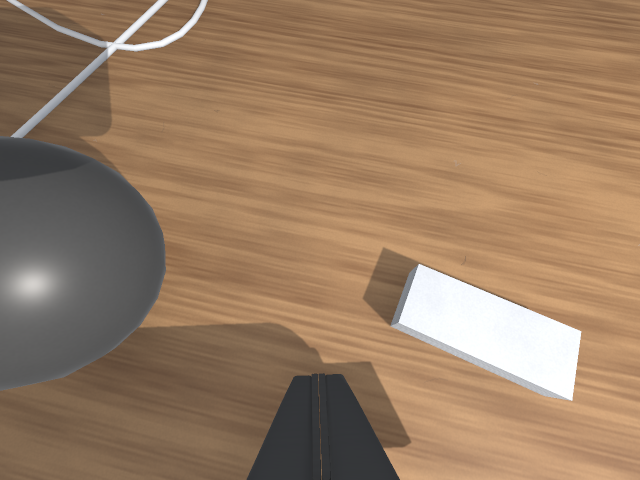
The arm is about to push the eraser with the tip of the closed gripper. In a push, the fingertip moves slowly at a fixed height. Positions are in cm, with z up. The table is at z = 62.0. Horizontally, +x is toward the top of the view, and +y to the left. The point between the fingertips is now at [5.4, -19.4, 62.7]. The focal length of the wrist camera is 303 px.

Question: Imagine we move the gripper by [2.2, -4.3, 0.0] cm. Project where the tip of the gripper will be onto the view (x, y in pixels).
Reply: [431, 318]

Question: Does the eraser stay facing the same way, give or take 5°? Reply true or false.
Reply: false

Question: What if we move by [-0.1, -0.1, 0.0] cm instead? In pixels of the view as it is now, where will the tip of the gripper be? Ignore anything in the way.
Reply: [321, 385]

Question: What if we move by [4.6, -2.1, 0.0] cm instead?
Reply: [371, 259]
